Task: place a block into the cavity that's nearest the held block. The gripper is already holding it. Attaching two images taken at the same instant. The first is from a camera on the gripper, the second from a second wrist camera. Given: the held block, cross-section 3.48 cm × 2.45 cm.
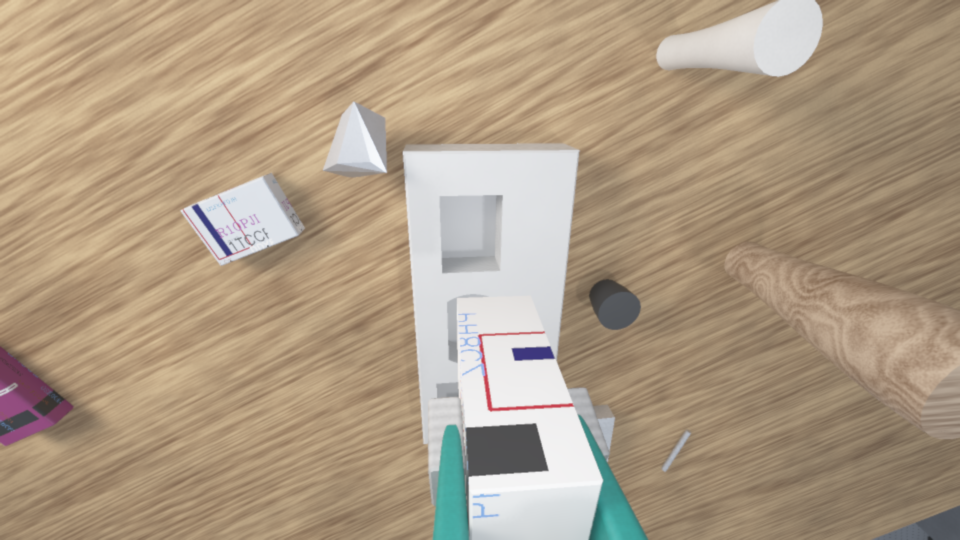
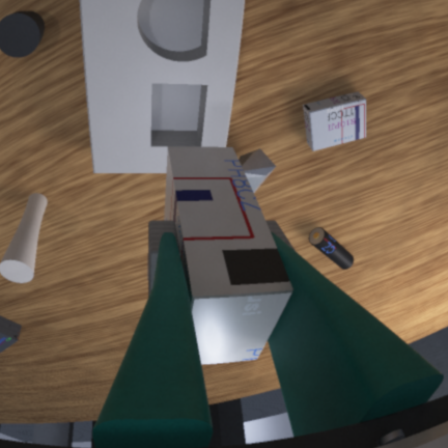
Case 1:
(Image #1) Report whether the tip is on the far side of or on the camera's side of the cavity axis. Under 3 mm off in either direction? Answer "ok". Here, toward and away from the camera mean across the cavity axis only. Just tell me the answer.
Far side

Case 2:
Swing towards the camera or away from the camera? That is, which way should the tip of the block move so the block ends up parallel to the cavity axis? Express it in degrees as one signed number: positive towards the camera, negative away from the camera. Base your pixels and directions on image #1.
-2

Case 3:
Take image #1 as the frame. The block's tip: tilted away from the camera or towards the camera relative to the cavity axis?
Towards

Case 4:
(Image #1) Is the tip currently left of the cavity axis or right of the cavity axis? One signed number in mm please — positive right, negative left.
-2.3

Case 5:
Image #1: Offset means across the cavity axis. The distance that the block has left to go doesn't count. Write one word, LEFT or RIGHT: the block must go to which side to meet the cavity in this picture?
RIGHT

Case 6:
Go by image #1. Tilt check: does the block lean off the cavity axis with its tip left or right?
Right

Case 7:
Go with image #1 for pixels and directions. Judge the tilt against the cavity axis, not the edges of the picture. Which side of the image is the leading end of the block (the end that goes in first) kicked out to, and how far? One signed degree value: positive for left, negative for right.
-2°

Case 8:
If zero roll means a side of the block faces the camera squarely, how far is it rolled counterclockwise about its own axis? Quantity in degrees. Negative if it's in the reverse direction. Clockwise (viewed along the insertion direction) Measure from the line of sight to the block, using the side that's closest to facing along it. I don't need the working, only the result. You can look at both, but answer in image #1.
-10
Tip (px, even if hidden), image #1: (492, 339)
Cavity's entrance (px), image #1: (471, 235)
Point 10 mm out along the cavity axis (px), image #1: (473, 242)
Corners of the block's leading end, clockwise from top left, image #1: (458, 298), (528, 296), (522, 374), (459, 377)
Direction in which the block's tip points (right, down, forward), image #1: [-0.09, -0.45, 0.89]
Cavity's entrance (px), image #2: (178, 116)
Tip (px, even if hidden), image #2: (196, 184)
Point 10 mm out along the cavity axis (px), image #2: (179, 124)
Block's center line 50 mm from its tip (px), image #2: (220, 283)
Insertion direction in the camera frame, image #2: [0.00, -0.69, 0.73]
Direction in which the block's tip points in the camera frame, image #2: [-0.03, -0.66, 0.75]
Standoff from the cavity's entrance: 79.4 mm
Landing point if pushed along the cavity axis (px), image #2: (179, 101)
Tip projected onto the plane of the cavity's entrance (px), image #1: (471, 253)

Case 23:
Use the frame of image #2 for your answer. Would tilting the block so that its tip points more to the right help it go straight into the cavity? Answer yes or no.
yes

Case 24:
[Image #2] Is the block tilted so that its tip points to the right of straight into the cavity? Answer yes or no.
no
